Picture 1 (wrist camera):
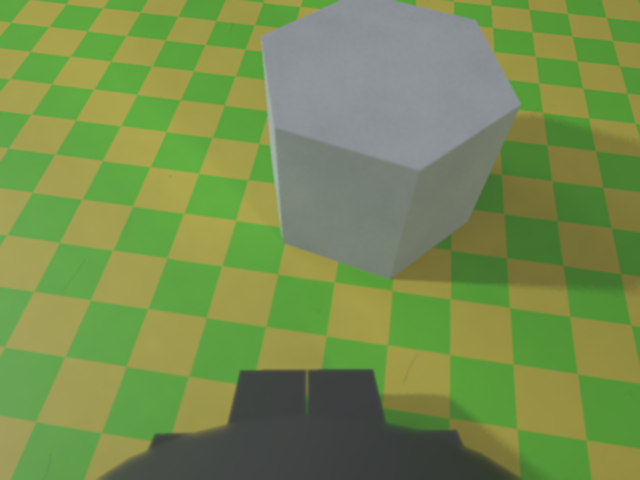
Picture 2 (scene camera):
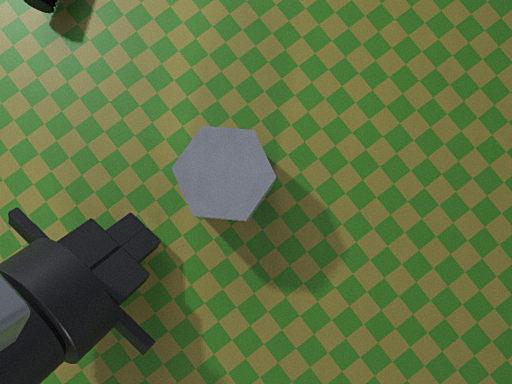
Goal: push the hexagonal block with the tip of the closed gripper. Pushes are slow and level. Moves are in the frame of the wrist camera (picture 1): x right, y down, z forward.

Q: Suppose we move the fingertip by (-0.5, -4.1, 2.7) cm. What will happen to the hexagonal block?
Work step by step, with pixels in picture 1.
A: The push goes from (306, 384) to (291, 200).
In picture 1, it goes mostly up.
The center of mass is at (374, 137). Projected to the push's height, it's at (369, 170).
The push's line passes left of the center of mass.
Pushing up, left of the center of mass, turns it clockwise.
Answer: It slides, and turns clockwise by about 10° (seen from above).
